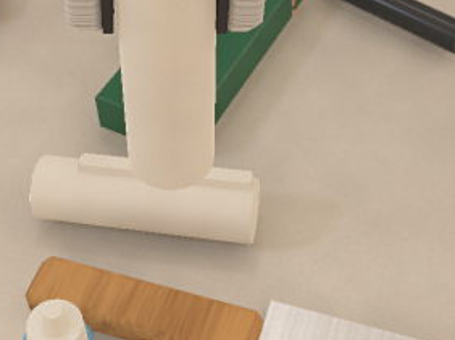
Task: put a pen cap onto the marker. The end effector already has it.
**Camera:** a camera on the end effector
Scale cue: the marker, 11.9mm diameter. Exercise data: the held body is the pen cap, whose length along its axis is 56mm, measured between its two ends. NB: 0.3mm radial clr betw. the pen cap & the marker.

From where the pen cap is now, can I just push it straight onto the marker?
No. Swing the pen cap's back end 2° right, pivoting on its leading end. Move the pen cap 23.7 mm left and 20.2 mm closer to the camera. Then push it straight on.
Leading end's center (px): [171, 156]
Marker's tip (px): [52, 310]
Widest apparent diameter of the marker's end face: 19 px
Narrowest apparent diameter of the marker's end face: 17 px
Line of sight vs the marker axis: 31°
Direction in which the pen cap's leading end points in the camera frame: [0.01, 0.71, 0.70]
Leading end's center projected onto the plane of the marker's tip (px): [170, 213]
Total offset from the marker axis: 31.2 mm
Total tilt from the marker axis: 2°
